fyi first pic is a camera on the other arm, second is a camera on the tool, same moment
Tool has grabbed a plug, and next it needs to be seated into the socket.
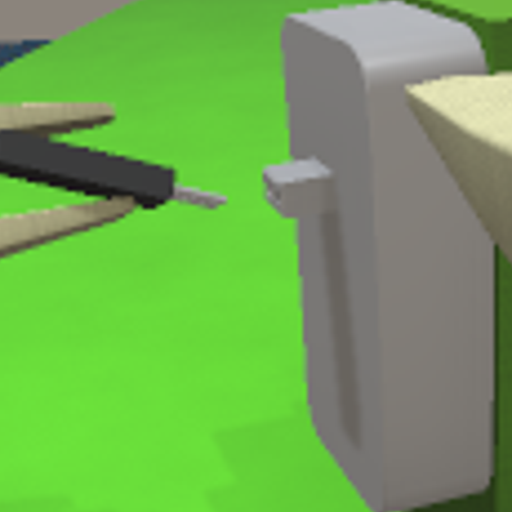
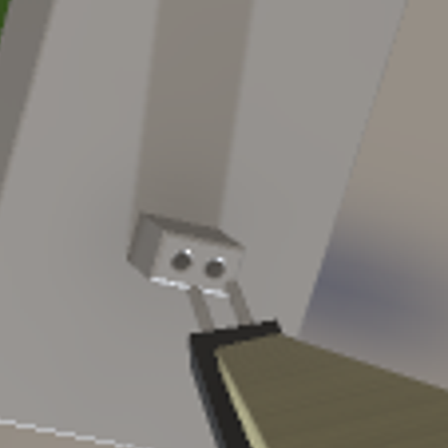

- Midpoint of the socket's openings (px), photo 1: [272, 192]
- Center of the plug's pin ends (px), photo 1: [220, 203]
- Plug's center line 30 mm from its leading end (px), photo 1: [14, 155]
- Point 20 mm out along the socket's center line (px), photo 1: [136, 216]
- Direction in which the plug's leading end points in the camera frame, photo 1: [0.96, 0.22, 0.19]
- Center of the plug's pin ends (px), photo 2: [212, 287]
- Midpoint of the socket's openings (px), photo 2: [198, 265]
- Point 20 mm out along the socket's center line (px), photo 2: [275, 325]
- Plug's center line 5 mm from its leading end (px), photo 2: [224, 321]
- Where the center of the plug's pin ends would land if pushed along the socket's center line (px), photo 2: [184, 265]
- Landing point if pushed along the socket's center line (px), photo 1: [275, 193]

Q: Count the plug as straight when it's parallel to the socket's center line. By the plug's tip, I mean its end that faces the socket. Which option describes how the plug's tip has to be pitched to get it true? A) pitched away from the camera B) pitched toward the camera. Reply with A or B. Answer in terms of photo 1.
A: B

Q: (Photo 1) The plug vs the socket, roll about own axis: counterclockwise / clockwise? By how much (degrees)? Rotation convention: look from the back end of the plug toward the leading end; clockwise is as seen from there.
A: Counterclockwise, 27°

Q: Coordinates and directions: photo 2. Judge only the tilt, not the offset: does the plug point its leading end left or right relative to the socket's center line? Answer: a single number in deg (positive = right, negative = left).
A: 4

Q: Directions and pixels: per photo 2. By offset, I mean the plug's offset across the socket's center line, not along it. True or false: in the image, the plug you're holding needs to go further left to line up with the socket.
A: False

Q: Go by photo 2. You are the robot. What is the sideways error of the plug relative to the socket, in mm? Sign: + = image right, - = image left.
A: -1 mm
